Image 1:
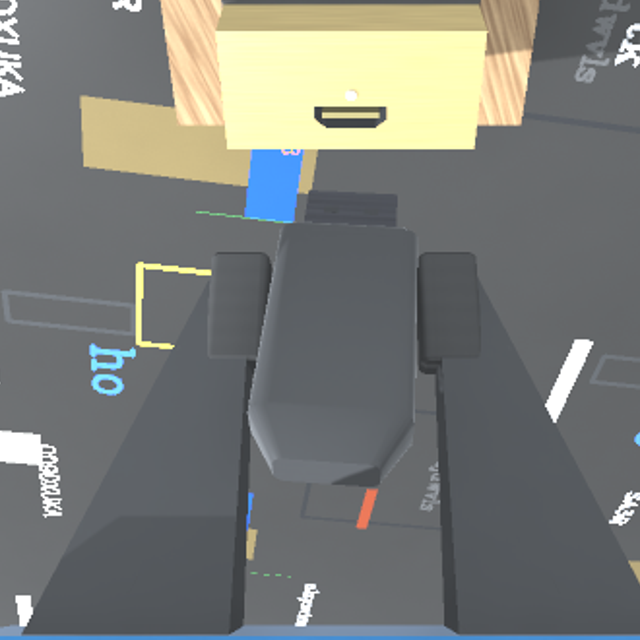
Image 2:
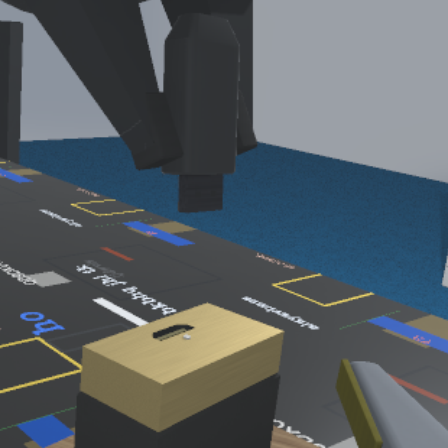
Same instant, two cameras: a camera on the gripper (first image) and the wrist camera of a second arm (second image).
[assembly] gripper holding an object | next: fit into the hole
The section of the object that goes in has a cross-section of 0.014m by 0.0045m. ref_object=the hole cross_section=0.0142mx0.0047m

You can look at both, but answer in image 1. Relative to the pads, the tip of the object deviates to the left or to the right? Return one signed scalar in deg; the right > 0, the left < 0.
4
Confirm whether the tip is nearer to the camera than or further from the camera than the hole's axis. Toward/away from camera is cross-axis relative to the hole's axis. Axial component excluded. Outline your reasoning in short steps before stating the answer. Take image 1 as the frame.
Image 1: tip at (353, 201), hole at (350, 117)
Image 2: tip at (197, 210), hole at (171, 331)
Let g be the gap along the axis, d the offset away from image 1's camera, and s the offset to the right in image 1
s ≈ 0.2 mm
In image 1 it looks 13.4 mm out along the axis: 0.52 g + 0.86 d = 13.4
In image 2 it looks 29.7 mm out along the axis: 0.92 g + 0.23 d - 0.31 s = 29.7
Solving: g = 33.5 mm, d = -4.7 mm
Answer: Nearer
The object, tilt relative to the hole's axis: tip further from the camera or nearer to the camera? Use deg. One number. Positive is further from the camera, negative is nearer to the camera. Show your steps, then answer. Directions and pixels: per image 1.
If it were straight, the object would be seen about 37° from end-on
It's seen about 45° from end-on
Its back end leans 45 - 37 = 8° further from the camera, so its tip points nearer to the camera
Answer: -8
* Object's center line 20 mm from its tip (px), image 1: (343, 301)
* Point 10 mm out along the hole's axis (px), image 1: (351, 145)
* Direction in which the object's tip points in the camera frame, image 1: [0.08, -0.69, 0.72]
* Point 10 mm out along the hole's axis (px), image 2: (175, 295)
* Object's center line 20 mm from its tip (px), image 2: (200, 128)
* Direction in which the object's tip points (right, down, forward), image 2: [-0.02, 0.99, 0.14]
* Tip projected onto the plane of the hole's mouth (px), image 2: (185, 337)
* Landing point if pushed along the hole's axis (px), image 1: (351, 96)
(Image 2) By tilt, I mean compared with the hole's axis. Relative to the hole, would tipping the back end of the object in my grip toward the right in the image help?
Yes
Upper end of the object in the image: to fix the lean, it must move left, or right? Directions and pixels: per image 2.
right
